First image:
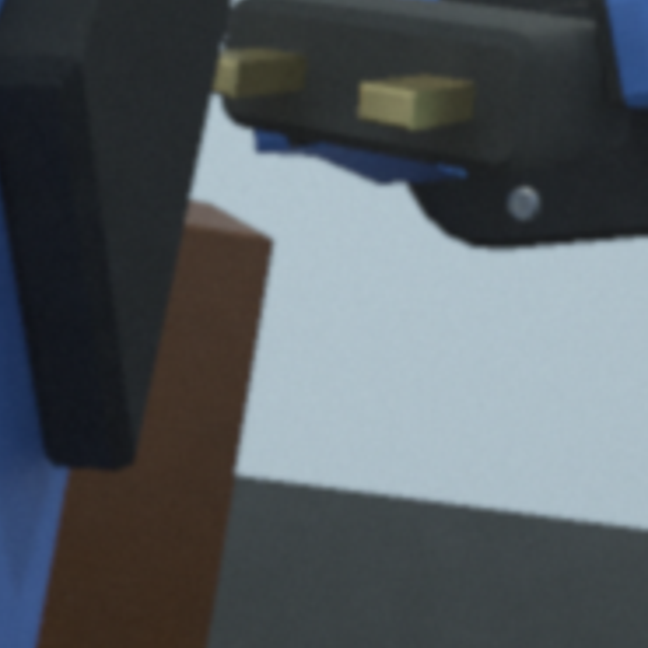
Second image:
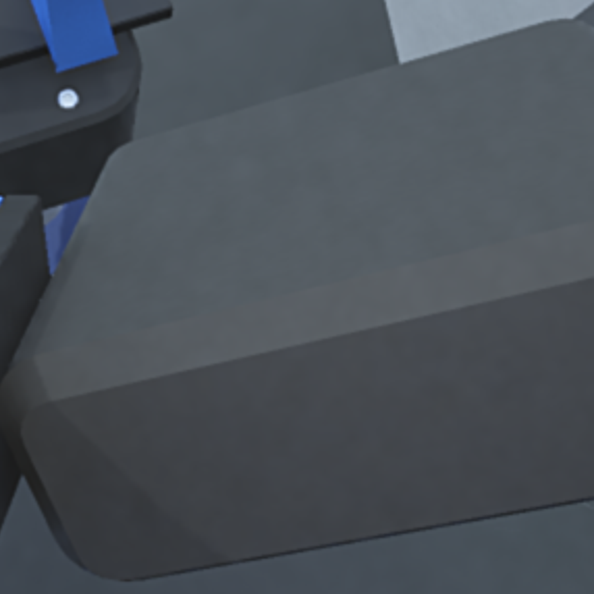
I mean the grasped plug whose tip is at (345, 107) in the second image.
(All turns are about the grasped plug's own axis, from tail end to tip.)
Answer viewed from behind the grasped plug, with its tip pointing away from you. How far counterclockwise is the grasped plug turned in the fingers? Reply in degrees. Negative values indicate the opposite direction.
16
